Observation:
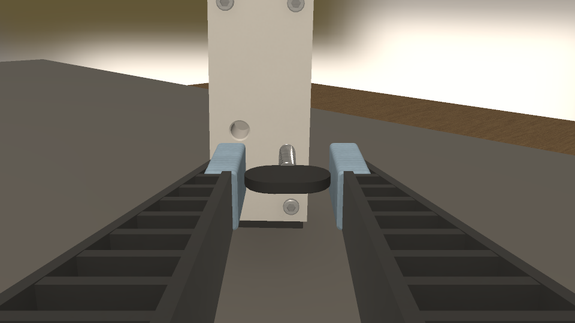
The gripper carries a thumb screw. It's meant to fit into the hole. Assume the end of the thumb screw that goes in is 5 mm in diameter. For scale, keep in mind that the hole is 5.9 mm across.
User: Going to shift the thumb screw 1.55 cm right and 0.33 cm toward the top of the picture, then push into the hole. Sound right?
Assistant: No. That move goes the wrong way. Shift the thumb screw 1.55 cm left and 0.33 cm toward the top of the picture. Then guide it straight in.
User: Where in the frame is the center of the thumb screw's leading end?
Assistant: (287, 151)
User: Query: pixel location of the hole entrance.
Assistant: (239, 130)
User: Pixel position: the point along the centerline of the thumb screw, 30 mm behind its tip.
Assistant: (287, 181)
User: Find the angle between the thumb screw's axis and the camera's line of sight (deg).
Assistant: 14.9 degrees
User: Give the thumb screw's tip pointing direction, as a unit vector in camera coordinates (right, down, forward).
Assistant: [0.00, -0.27, 0.96]
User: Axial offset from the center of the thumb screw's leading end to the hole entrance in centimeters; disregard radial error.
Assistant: Can't tell exactly from nearly end-on: probably 1.10 to 3.20 cm. A look from the side would help.
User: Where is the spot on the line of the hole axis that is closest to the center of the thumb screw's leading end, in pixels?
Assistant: (235, 141)
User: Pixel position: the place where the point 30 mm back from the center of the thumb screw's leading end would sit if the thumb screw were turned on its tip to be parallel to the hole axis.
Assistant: (287, 181)
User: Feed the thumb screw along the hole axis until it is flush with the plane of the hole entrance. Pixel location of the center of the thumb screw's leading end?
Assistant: (287, 140)
